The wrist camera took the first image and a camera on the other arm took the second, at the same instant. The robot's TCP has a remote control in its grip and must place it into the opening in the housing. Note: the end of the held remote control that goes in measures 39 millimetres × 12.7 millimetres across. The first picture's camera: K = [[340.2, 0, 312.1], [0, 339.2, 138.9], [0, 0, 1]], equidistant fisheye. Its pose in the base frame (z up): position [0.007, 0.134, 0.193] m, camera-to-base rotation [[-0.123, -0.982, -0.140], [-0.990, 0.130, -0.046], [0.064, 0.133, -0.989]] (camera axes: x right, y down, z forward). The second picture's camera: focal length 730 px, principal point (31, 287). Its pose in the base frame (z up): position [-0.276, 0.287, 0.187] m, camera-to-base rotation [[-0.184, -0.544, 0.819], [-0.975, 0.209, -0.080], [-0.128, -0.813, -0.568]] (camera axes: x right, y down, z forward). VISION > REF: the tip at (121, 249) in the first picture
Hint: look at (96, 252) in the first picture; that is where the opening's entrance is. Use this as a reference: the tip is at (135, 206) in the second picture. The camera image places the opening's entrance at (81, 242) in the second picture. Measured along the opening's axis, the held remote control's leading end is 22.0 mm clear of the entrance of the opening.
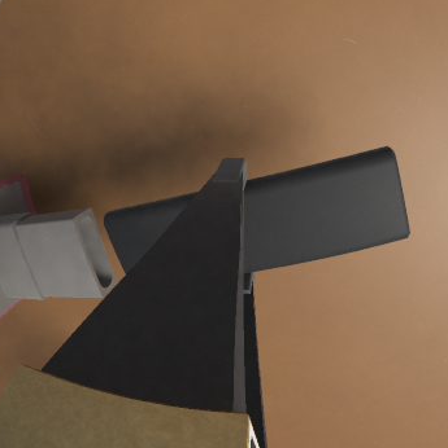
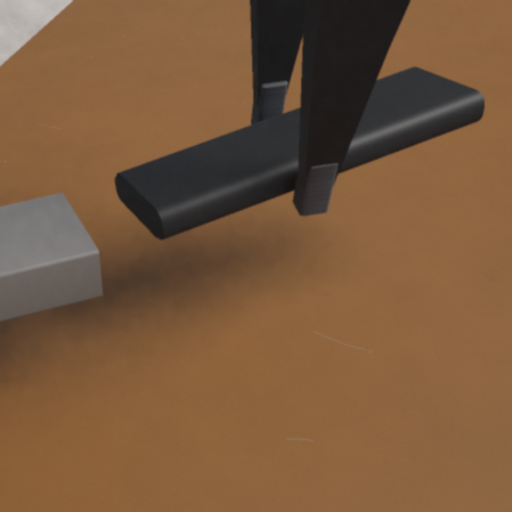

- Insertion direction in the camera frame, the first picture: [-0.98, 0.18, -0.04]
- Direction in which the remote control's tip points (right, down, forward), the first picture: [-0.97, 0.24, 0.06]
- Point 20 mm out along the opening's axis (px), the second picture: (134, 229)
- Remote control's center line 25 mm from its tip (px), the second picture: (198, 183)
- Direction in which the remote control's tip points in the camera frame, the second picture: [-0.93, 0.35, -0.13]
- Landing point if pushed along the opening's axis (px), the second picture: (76, 220)
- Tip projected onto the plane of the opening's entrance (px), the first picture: (87, 252)

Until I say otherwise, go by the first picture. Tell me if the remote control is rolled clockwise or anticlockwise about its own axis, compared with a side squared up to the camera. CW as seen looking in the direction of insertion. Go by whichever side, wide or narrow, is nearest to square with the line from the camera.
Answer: Anticlockwise

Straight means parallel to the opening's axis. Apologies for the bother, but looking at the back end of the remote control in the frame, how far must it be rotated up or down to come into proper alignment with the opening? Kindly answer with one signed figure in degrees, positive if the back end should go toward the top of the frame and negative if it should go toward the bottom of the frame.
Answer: -2.2°

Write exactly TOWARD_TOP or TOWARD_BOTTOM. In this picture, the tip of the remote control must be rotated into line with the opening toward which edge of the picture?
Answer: TOWARD_TOP

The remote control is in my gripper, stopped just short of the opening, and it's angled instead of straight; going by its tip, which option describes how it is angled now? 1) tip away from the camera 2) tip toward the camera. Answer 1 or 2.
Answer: 1

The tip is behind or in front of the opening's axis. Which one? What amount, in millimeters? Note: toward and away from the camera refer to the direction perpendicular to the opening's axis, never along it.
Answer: 8 mm in front

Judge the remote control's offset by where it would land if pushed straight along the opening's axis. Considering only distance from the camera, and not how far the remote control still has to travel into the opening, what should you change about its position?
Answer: Move it farther from the camera

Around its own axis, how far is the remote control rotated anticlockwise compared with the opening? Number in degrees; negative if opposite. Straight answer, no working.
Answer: 0.6

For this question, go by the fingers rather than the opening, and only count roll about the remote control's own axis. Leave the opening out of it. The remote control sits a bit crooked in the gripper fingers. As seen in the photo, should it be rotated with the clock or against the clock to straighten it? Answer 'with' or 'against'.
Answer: against

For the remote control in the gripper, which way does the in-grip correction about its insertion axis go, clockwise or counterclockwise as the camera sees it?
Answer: counterclockwise
